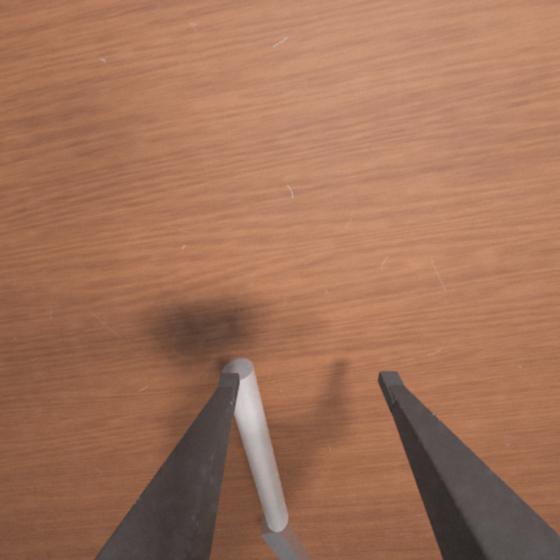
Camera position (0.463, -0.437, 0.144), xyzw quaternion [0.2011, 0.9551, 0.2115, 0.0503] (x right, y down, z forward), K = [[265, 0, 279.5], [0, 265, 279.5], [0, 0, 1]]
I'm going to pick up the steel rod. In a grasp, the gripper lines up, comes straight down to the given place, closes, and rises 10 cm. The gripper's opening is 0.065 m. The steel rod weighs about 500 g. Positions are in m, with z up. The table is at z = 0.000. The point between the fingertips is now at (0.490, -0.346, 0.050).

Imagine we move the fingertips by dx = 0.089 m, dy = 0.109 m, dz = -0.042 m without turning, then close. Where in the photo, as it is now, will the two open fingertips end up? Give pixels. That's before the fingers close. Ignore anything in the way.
(213, 460) and (291, 460)

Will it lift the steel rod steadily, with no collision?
Yes.

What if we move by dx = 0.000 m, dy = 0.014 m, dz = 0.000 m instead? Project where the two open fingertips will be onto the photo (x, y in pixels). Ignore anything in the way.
(252, 396) and (385, 395)

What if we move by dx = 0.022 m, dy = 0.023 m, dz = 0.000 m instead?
(222, 421) and (347, 420)

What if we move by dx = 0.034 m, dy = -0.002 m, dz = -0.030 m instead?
(195, 353) and (304, 352)

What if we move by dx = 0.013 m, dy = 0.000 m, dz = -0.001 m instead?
(217, 384) and (351, 382)

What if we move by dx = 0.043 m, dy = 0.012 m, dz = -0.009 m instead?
(181, 404) and (300, 403)

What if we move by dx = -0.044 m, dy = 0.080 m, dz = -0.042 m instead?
(357, 392) and (450, 391)
